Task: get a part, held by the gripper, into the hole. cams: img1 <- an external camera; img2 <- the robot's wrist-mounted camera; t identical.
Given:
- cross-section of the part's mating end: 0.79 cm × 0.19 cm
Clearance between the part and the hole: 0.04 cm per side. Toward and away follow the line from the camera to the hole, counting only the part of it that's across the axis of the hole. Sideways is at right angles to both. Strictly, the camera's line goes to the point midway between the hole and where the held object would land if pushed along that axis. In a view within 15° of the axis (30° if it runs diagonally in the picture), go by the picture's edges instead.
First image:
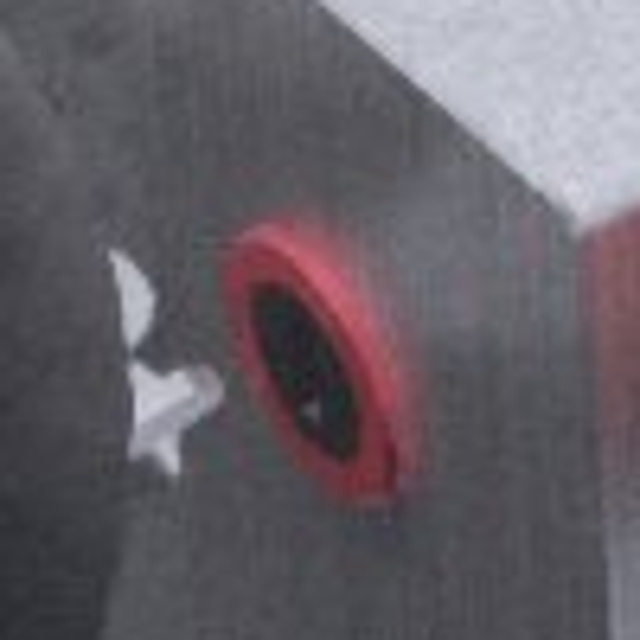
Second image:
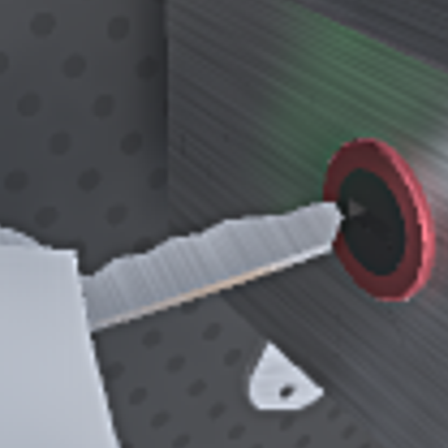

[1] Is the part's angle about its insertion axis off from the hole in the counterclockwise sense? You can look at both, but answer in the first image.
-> No.
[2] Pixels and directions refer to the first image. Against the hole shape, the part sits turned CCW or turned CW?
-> CW
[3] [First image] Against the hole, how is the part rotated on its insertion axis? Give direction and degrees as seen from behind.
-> Clockwise 24.6°
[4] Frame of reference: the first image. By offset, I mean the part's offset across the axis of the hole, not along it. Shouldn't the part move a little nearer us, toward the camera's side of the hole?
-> Yes
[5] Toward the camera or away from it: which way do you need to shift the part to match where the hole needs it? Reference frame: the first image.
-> Toward
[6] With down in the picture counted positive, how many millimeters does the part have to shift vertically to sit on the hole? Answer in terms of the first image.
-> 2.1 mm
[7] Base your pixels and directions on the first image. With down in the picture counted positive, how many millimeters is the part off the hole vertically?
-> -2.1 mm
